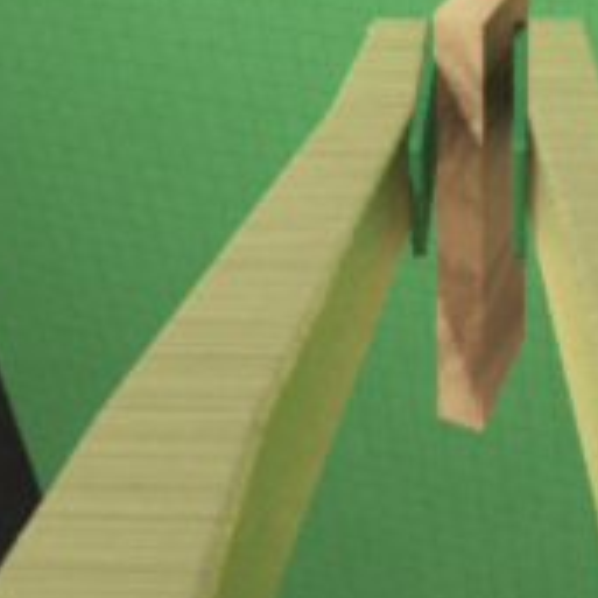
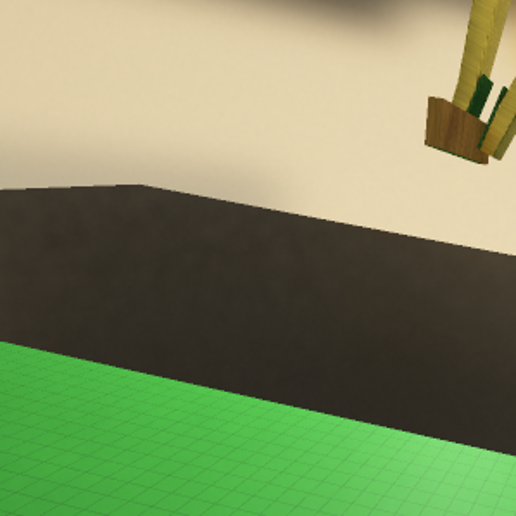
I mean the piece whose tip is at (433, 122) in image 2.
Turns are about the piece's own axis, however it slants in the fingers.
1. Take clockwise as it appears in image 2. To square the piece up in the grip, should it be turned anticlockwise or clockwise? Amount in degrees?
19° clockwise
